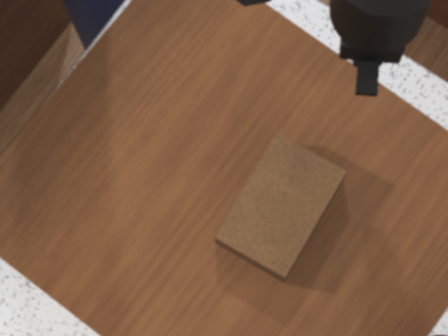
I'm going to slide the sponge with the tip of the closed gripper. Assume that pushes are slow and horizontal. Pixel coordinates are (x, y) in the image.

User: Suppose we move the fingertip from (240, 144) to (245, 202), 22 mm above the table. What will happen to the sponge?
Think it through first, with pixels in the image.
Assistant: In the image, it goes mostly down.
The center of mass is at (280, 207).
The push's line passes left of the center of mass.
Pushing down, left of the center of mass, turns it counterclockwise.
Answer: It slides, and turns counterclockwise by about 15° (seen from above).
